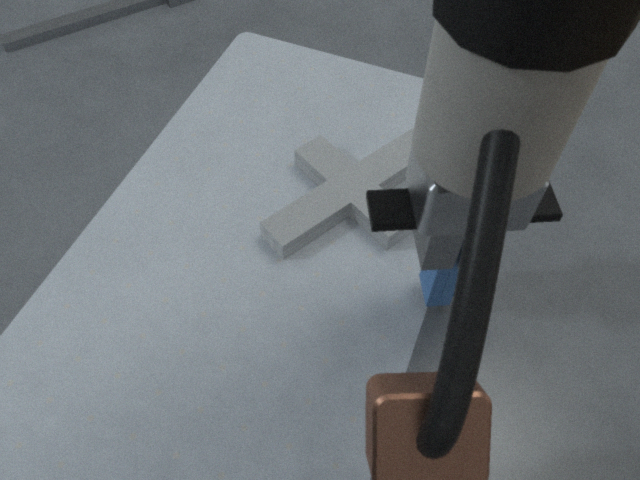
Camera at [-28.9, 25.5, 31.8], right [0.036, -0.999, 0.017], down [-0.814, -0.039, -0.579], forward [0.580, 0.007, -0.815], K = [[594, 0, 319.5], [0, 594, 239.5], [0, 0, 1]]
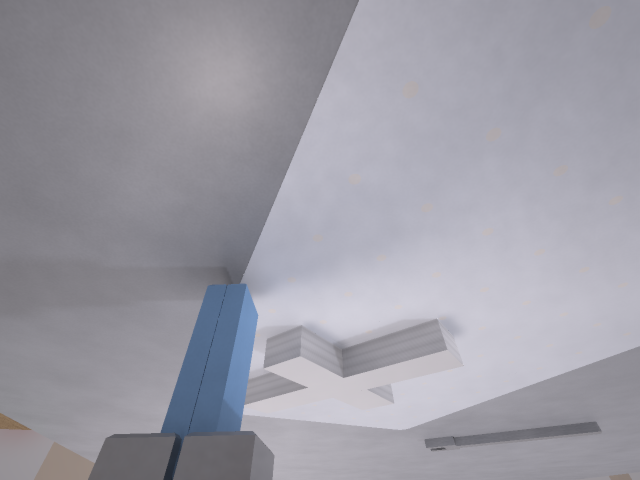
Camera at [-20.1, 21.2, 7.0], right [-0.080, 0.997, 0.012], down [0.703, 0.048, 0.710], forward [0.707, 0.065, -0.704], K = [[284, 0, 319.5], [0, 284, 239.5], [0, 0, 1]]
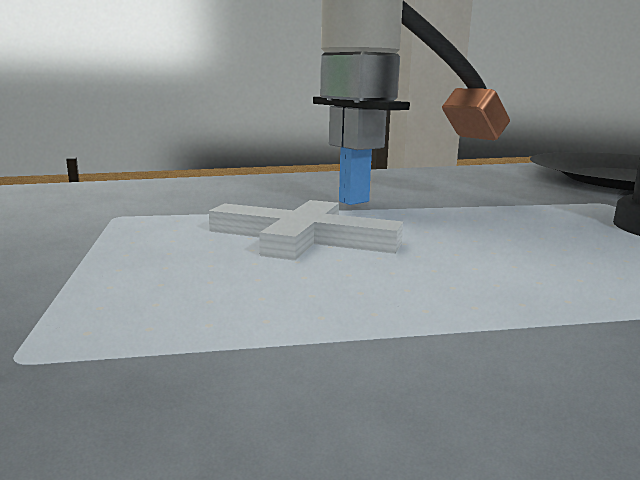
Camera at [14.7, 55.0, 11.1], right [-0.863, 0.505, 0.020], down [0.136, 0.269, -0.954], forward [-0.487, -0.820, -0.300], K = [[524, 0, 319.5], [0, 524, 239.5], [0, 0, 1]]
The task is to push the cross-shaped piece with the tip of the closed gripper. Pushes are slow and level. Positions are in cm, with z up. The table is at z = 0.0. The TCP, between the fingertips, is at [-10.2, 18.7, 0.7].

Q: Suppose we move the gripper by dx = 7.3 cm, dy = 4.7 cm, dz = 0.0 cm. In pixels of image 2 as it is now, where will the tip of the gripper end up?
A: [332, 370]

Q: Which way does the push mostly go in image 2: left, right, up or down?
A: right

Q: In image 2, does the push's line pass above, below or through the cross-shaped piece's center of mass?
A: Through it

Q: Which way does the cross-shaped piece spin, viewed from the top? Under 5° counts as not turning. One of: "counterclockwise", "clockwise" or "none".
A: none

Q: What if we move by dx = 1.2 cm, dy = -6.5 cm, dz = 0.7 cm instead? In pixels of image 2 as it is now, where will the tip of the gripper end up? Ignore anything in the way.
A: [70, 324]
